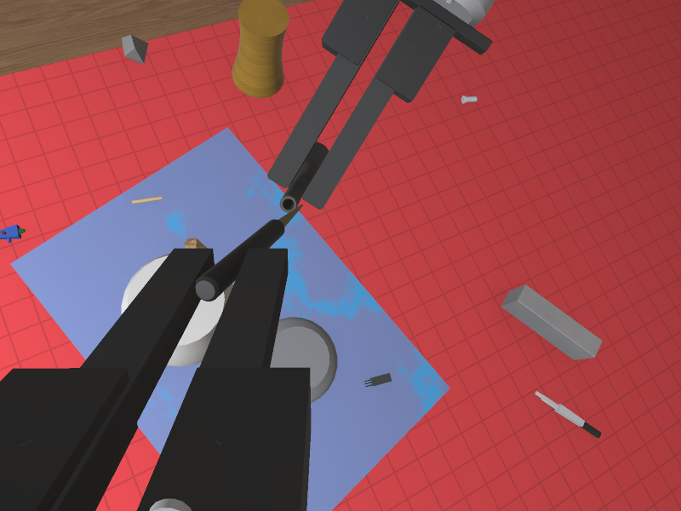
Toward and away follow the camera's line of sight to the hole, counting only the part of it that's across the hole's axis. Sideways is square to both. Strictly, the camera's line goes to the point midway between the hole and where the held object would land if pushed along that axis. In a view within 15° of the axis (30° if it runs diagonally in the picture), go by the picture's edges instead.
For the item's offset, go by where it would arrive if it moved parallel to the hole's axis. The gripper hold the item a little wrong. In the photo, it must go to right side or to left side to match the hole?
Left side
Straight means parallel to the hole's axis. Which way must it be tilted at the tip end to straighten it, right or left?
left
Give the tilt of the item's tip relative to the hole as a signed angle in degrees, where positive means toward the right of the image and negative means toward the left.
+7.8°
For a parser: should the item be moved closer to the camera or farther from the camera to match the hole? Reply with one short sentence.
It should be moved farther from the camera.
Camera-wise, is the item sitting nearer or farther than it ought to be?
nearer
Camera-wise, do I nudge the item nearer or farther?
farther
